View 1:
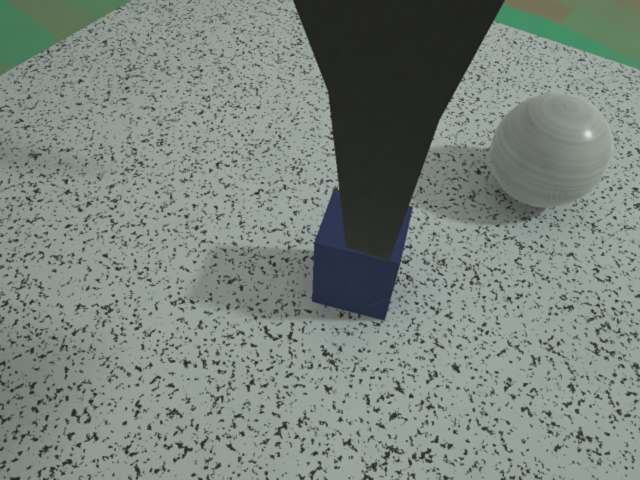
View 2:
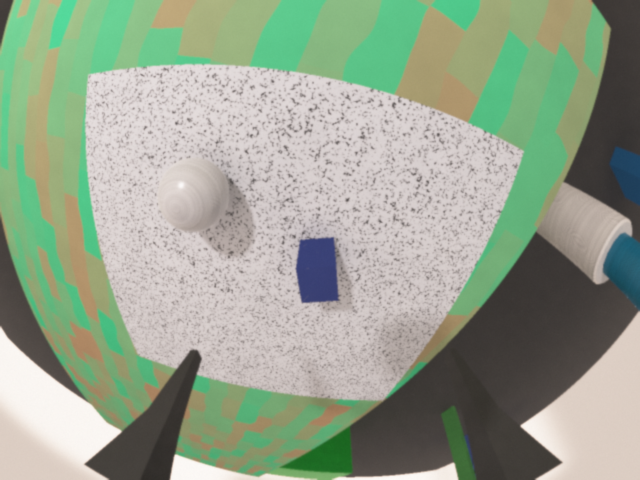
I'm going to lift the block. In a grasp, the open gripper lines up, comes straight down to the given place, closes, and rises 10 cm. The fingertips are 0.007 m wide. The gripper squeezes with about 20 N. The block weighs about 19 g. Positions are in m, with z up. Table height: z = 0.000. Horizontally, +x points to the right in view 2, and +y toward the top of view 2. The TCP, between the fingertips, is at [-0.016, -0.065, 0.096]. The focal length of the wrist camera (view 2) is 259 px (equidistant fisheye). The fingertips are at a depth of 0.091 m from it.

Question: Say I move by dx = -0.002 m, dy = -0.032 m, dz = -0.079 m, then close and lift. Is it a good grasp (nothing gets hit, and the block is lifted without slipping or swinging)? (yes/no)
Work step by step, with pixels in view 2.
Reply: Open fingertips: [248, 291] and [391, 291]
Their height above the table: 0.017 m
Way in: clear.
Between the pads: nothing. They close 0.003 m to the side of it.
Answer: no

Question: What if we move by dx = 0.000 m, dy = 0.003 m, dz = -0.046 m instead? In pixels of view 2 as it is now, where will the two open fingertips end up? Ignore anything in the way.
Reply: [227, 280] and [417, 279]

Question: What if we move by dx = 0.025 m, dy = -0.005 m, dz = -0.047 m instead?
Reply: [275, 293] and [453, 288]

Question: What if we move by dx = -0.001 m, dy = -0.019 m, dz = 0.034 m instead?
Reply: [190, 441] and [448, 442]

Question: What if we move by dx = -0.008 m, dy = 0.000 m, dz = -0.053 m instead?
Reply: [220, 277] and [400, 277]

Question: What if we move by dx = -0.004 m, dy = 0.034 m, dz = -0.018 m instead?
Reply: [184, 261] and [445, 259]

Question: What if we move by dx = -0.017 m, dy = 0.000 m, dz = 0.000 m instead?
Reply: [167, 348] and [409, 357]

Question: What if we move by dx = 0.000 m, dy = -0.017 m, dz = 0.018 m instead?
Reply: [201, 409] and [444, 408]

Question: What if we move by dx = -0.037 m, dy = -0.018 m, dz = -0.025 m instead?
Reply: [167, 329] and [350, 340]
